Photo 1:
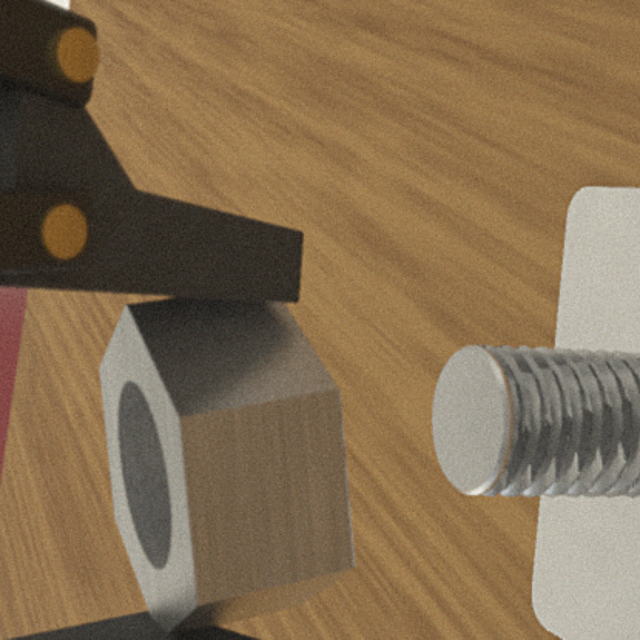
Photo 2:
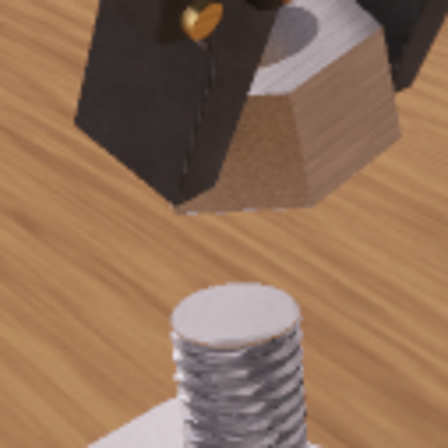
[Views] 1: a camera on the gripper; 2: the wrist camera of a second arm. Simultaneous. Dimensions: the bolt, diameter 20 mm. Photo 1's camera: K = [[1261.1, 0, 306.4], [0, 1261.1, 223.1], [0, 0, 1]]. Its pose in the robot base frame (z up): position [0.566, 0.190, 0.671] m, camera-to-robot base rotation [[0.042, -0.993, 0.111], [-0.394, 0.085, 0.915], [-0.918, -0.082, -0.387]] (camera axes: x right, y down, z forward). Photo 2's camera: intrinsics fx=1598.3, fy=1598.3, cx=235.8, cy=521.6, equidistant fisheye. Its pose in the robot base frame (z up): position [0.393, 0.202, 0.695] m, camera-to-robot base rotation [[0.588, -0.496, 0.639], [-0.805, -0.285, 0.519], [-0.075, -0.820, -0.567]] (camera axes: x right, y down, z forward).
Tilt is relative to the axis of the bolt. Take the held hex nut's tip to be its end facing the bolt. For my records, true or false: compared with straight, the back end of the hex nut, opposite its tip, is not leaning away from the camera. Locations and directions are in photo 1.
False

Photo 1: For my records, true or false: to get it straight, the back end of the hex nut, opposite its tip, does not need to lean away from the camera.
True

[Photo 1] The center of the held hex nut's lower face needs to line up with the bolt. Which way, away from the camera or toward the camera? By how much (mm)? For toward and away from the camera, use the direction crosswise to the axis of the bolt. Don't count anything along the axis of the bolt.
Away, 10.4 mm

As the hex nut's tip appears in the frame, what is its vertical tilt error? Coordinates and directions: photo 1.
Tip tilted up

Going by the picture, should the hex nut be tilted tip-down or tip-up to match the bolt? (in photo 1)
tip-down

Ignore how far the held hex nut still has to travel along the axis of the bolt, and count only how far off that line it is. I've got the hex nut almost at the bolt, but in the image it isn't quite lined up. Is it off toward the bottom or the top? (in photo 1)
bottom
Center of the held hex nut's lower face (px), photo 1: (289, 445)
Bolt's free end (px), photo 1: (466, 419)
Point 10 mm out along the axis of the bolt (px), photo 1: (397, 417)
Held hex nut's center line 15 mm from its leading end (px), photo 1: (161, 470)
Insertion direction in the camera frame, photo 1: [0.92, 0.08, 0.39]
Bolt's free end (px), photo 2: (234, 310)
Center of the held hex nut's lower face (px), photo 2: (268, 147)
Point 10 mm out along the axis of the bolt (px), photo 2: (229, 249)
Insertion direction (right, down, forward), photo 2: [0.08, 0.82, 0.57]
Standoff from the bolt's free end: 28.9 mm
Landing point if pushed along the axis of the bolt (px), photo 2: (281, 334)
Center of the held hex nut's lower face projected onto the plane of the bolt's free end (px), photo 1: (509, 449)
